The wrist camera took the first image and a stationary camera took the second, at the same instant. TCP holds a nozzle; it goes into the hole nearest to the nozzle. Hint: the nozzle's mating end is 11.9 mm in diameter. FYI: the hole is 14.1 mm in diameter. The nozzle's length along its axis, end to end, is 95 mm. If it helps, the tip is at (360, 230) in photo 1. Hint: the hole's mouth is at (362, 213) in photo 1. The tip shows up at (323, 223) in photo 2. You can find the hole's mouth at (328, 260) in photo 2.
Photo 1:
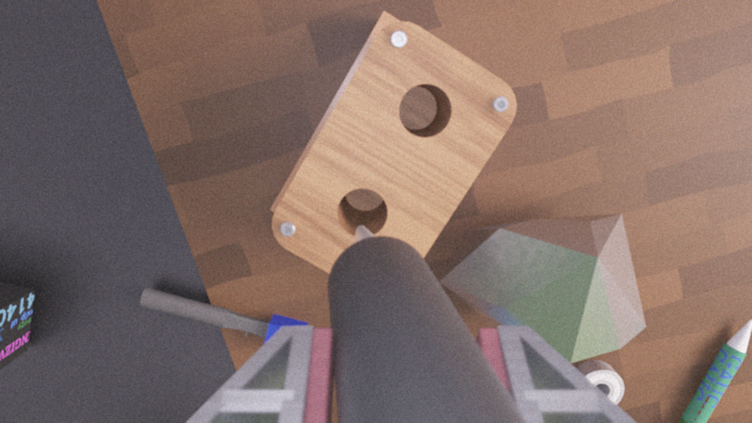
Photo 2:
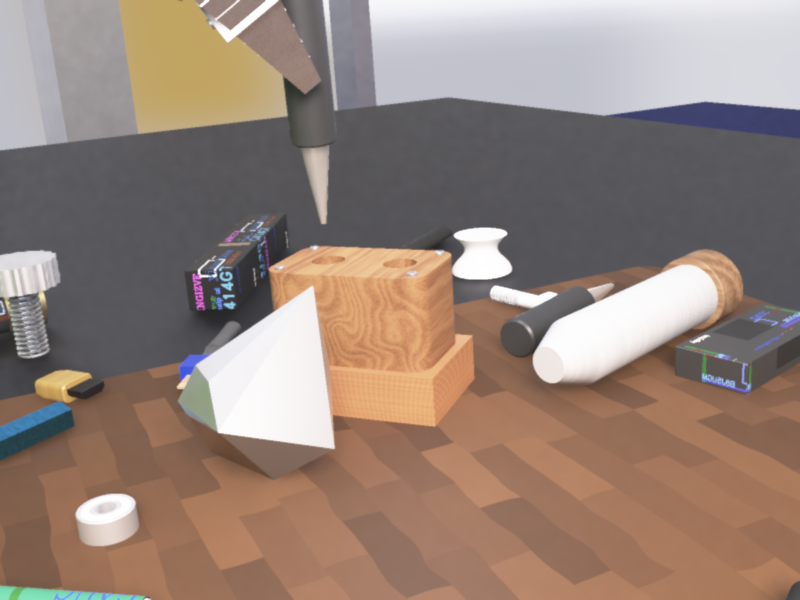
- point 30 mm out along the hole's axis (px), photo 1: (359, 243)
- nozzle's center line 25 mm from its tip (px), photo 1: (372, 264)
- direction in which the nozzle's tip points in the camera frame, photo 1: [-0.12, -0.25, 0.96]
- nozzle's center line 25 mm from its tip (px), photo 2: (317, 165)
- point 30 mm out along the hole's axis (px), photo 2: (322, 189)
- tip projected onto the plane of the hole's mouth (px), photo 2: (327, 260)
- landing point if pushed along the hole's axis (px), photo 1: (362, 215)
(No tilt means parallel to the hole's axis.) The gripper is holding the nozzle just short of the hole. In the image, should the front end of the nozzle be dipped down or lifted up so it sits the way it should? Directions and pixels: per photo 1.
down
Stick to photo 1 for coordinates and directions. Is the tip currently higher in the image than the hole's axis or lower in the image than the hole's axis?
lower
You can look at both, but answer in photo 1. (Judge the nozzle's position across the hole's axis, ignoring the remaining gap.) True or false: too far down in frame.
True
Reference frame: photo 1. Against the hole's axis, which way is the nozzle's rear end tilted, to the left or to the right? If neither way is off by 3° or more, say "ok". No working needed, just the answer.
right
